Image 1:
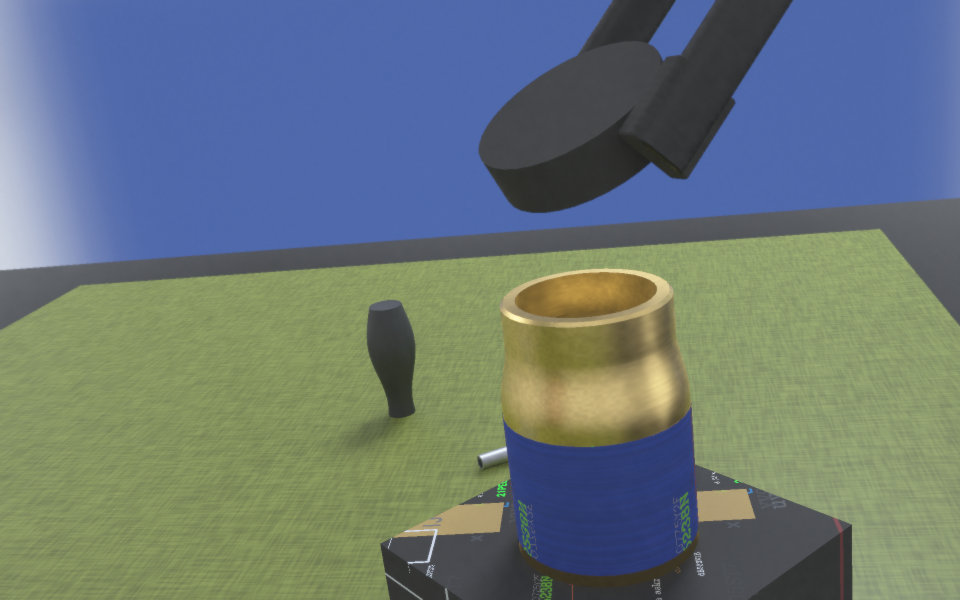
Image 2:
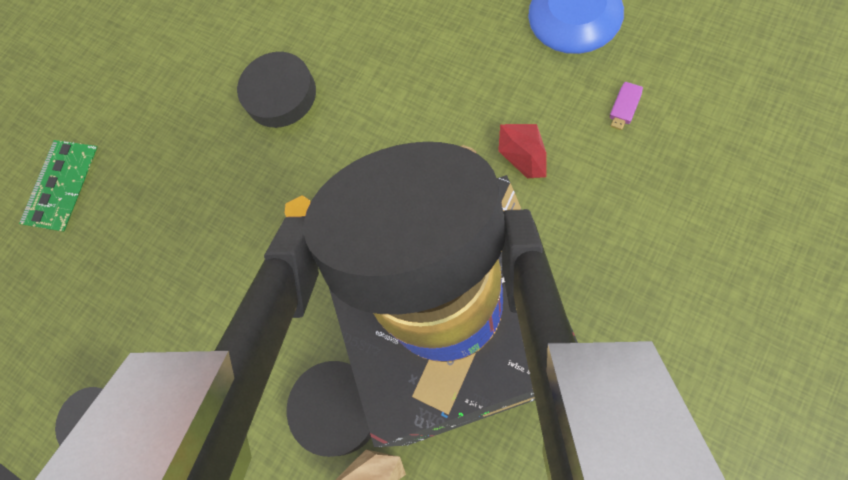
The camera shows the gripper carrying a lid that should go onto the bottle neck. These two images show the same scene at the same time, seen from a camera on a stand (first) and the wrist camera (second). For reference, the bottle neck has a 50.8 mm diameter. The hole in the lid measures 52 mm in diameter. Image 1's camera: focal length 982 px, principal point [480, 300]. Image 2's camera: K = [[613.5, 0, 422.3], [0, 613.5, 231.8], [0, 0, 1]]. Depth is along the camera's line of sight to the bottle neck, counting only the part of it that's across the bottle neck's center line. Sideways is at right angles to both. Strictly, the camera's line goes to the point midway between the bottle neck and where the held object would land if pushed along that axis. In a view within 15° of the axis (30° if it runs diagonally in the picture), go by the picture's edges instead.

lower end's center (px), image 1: [591, 147]
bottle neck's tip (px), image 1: [585, 293]
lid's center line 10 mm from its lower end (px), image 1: [575, 119]
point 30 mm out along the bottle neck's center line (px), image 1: [575, 193]
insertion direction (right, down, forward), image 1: [0.12, 0.94, 0.30]
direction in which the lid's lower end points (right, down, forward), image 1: [0.51, 0.70, 0.50]
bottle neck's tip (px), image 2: [422, 256]
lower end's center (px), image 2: [412, 240]
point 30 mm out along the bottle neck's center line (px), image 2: [409, 230]
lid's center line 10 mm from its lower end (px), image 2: [403, 216]
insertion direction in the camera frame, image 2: [0.13, 0.32, 0.94]
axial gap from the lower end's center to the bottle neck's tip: 41.6 mm
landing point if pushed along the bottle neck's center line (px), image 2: [429, 276]
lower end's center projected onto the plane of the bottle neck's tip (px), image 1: [603, 286]
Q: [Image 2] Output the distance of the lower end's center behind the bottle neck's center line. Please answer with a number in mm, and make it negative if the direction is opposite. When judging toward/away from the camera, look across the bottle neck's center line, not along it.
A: -7.8
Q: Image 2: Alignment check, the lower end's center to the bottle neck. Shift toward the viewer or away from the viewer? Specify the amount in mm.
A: away, 7.8 mm
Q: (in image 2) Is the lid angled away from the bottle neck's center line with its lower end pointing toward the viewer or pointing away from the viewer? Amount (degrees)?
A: toward, 28 deg
